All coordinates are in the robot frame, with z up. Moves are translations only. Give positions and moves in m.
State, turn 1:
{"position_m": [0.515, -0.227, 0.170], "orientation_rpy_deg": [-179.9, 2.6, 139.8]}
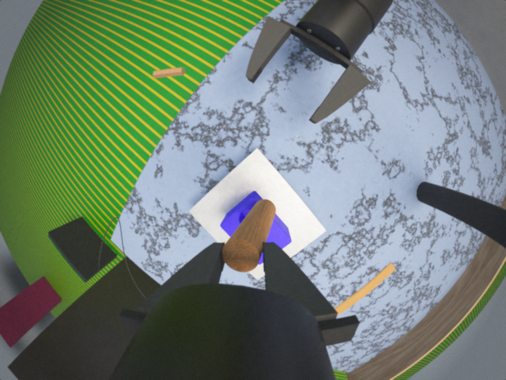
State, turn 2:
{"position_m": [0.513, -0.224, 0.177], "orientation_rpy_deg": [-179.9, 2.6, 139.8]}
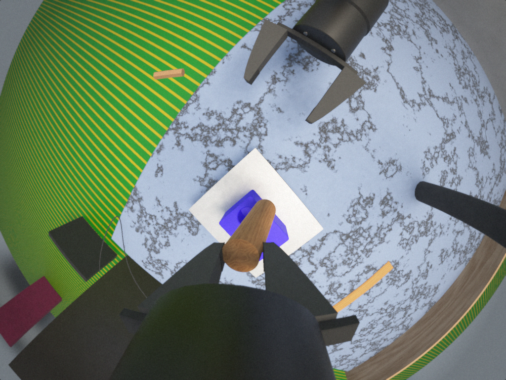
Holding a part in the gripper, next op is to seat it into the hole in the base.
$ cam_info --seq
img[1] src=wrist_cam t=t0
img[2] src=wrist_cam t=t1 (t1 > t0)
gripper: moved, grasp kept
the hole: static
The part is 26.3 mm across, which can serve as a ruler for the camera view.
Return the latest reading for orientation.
[-179.9, 2.6, 139.8]
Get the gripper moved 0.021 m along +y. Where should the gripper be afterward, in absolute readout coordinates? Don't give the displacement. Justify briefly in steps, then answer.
Now at [0.513, -0.224, 0.177]
Move by [0.000, 0.021, 0.000]
x: 0.513 + 0.000 = 0.513
y: -0.224 + 0.021 = -0.203
z: 0.177 + 0.000 = 0.177
Answer: [0.513, -0.203, 0.177]
